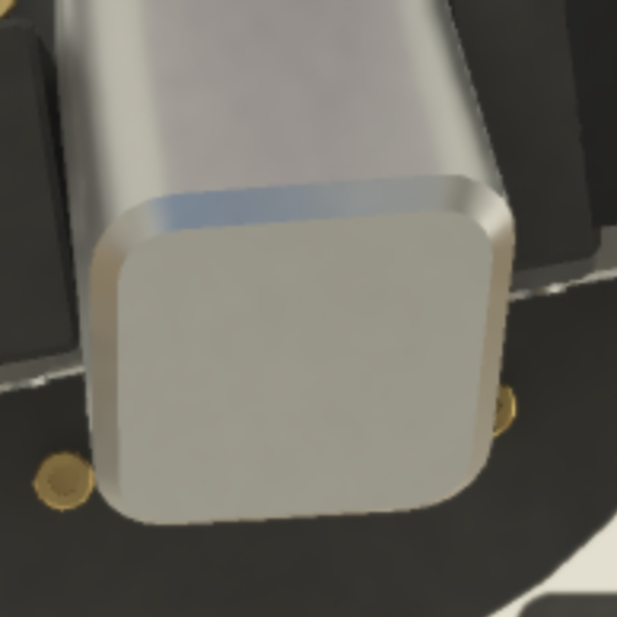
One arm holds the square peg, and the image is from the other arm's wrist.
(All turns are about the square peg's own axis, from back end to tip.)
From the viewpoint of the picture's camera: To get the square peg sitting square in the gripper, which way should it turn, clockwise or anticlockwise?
Anticlockwise
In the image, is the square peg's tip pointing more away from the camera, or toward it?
Toward
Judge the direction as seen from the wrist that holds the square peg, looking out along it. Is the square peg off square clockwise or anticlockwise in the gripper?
Anticlockwise
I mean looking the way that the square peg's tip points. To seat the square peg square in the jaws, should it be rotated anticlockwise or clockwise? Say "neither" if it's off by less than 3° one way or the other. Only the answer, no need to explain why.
Clockwise
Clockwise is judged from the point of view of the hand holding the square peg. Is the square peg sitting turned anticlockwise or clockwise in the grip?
Anticlockwise
